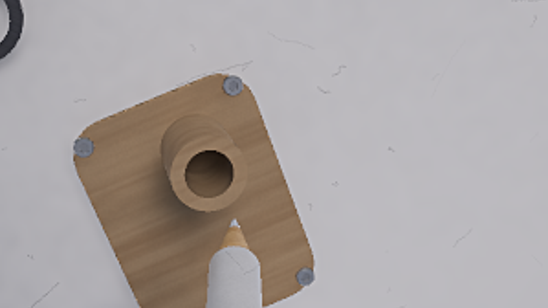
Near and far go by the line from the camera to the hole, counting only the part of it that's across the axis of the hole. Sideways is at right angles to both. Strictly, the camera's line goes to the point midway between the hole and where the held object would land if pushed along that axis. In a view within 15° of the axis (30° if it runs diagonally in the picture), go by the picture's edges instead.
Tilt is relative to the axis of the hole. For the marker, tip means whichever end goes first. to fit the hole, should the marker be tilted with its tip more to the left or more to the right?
left
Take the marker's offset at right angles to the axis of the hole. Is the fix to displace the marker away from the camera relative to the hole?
No
